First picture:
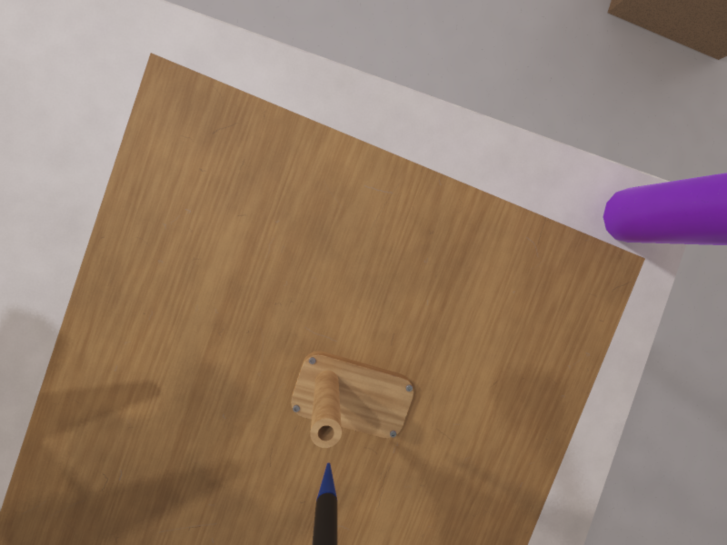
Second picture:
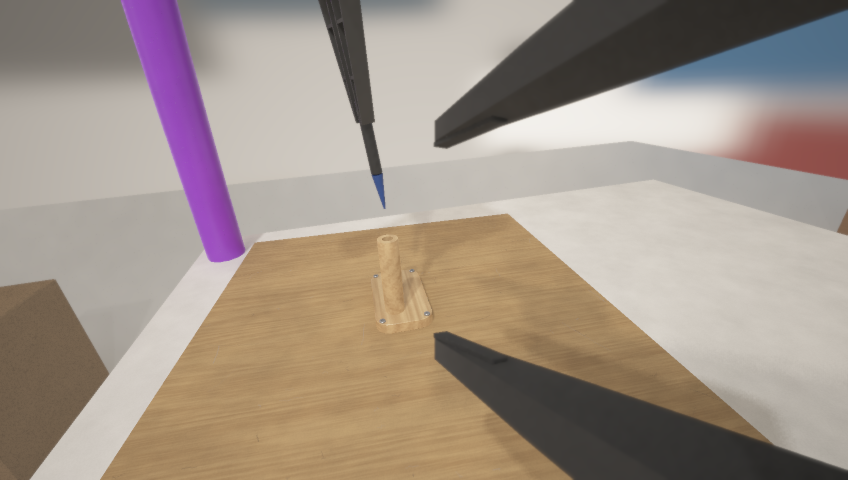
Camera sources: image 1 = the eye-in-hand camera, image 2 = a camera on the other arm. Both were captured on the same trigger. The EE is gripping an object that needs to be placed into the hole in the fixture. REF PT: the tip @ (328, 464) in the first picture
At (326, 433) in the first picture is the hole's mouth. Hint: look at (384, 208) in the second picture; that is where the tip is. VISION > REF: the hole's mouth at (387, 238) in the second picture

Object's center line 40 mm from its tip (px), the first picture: (325, 526)
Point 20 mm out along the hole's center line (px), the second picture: (384, 214)
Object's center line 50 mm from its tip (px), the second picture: (369, 141)
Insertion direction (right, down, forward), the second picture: [0.05, 0.91, 0.42]
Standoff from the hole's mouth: 24.2 mm
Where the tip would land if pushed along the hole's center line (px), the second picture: (387, 237)
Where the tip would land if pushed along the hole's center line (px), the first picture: (328, 434)
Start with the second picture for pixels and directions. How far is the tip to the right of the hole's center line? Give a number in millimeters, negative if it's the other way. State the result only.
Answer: +0.3
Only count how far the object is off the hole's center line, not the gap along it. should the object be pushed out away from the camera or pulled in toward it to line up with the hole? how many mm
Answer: pulled in toward the camera, 1.7 mm
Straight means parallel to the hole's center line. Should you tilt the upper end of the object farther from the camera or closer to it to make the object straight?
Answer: farther
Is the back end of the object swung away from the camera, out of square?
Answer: No
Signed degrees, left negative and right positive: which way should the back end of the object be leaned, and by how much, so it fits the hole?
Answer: +5.9°
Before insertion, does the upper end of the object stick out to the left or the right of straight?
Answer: left
